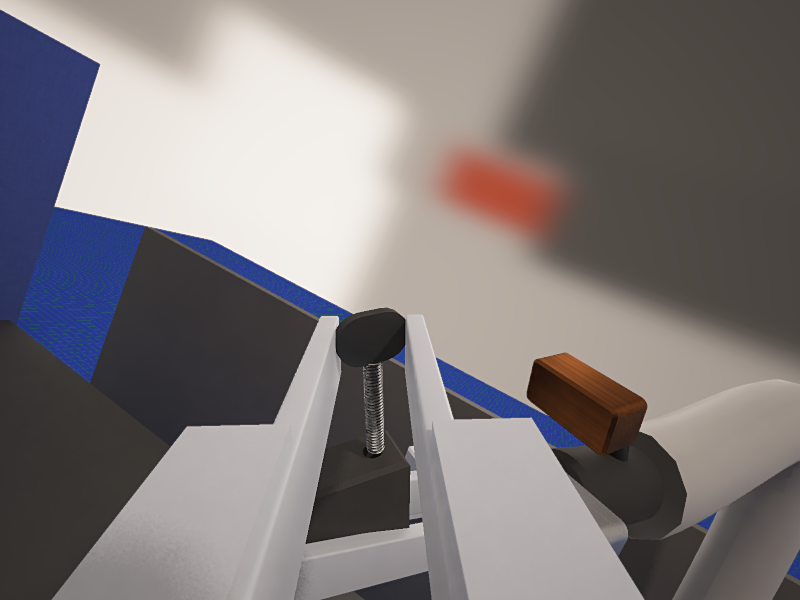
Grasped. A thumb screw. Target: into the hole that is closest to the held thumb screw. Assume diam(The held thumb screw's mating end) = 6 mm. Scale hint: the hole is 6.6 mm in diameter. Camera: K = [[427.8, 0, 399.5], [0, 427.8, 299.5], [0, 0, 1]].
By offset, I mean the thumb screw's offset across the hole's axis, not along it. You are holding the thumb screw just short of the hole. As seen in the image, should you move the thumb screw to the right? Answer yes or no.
No
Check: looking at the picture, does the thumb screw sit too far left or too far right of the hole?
Too far right
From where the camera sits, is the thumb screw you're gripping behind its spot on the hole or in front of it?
In front
